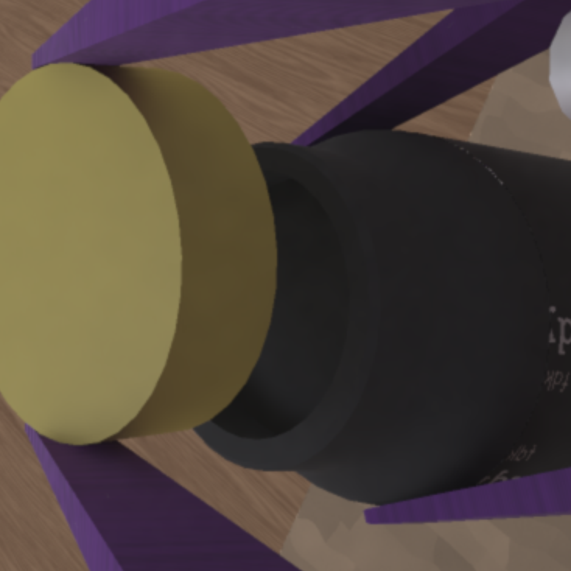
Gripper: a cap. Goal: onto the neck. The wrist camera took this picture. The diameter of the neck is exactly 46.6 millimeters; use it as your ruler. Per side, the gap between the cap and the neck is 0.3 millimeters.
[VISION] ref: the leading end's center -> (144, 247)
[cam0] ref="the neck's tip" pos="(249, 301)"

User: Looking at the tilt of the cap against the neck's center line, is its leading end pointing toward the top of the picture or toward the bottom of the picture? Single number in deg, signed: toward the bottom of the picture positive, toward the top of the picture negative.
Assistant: -6.6

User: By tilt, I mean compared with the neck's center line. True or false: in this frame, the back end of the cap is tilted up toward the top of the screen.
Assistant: False

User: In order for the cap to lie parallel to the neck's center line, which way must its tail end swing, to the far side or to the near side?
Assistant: far side

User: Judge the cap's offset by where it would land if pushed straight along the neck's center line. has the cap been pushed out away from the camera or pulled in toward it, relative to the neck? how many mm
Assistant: pushed out away from the camera, 1.6 mm

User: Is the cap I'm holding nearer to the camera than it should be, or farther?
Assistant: It's farther than it should be.

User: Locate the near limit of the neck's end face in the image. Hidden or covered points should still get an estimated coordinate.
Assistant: (368, 316)

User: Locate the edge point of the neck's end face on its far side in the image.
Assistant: (156, 289)

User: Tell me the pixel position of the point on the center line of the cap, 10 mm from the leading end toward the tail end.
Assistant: (85, 250)

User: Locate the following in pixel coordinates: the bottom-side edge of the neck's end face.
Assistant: (237, 460)

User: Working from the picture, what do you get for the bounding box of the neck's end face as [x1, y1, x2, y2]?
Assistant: [156, 147, 368, 463]

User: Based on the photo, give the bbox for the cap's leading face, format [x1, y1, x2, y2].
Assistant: [42, 68, 278, 431]

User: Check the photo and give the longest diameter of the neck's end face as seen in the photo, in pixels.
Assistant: 316 px

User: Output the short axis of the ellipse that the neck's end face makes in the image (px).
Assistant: 212 px

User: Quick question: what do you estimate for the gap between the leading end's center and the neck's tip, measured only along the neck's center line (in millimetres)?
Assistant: 17.6 mm

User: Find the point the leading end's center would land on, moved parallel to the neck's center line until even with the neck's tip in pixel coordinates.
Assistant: (244, 259)

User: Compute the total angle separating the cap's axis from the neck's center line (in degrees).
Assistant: 7.8°
